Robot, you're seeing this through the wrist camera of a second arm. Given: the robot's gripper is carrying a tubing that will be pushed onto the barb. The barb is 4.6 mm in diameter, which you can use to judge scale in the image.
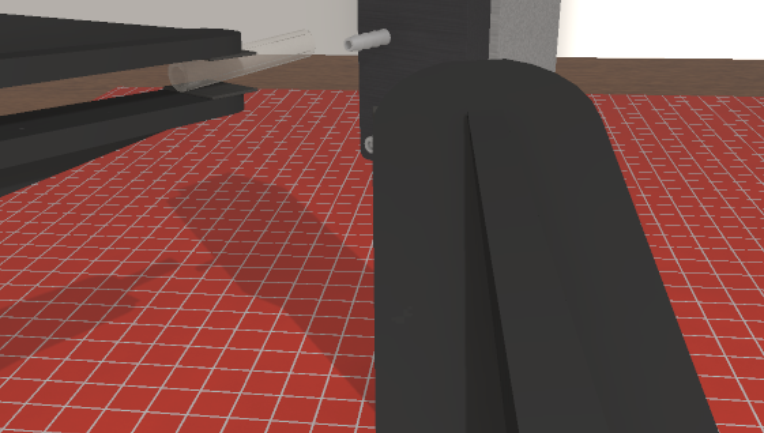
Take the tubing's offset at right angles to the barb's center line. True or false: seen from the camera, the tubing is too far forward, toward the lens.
False

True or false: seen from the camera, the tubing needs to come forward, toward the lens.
True

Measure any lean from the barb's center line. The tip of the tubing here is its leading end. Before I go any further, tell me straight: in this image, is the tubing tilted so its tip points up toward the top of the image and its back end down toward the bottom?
Yes

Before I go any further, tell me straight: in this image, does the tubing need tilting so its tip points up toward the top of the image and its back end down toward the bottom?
No

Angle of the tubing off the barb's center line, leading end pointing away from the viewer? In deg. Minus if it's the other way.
-1
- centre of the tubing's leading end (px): [306, 43]
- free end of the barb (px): [348, 44]
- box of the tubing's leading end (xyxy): [296, 29, 315, 56]
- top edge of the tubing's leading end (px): [302, 29]
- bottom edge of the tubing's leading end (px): [309, 56]
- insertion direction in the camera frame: [0.63, -0.33, 0.71]
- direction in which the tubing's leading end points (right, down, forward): [0.63, -0.36, 0.69]
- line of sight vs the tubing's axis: 45°

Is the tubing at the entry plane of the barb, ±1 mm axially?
yes
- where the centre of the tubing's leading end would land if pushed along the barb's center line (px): [306, 42]
